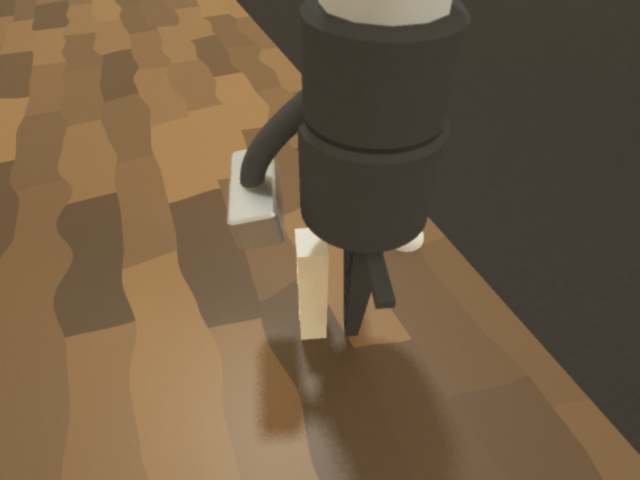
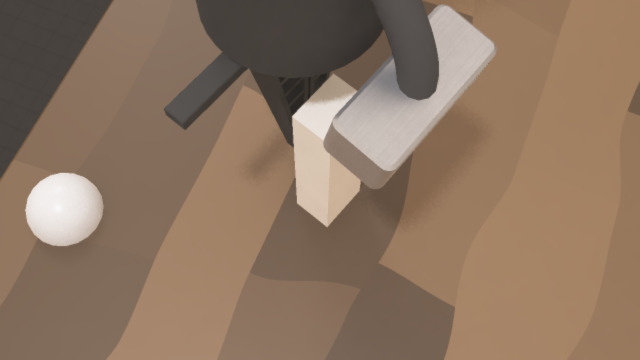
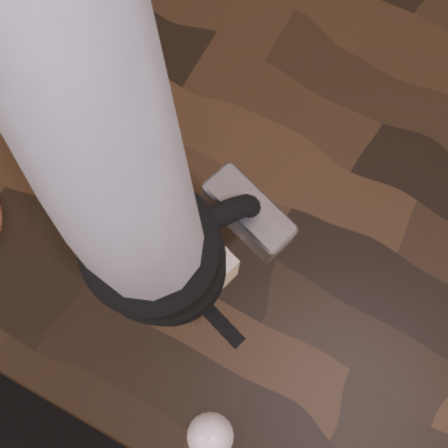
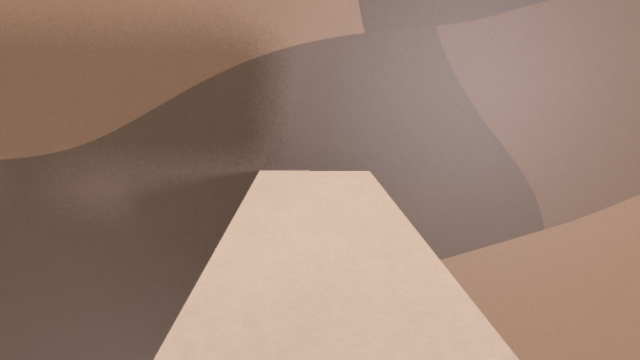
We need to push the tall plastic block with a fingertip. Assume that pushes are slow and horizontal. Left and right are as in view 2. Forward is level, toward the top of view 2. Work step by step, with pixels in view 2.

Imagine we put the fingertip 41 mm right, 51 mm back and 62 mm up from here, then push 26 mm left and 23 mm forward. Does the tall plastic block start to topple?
Center of mass: (330, 158)
Path: (392, 187) to (332, 139)
The push is 68 mm up, and the edge of the base is 10 mm past the center of mass.
Tipping takes table friction over about 0.1, and most tables have more.
Answer: Yes.
